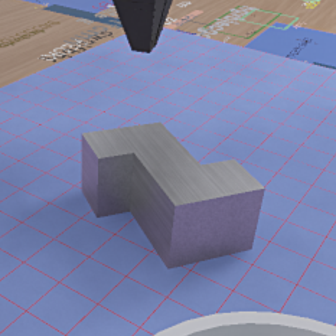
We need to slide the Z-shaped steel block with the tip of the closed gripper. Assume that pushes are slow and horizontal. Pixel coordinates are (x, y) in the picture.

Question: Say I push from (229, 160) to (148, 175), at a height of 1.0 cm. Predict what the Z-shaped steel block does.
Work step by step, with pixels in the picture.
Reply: In the picture, it goes mostly left.
The center of mass is at (163, 189). Projected to the push's height, it's at (162, 202).
The push's line passes above the center of mass.
Pushing left, above the center of mass, turns it counterclockwise.
Answer: It slides, and turns counterclockwise by about 40° (seen from above).
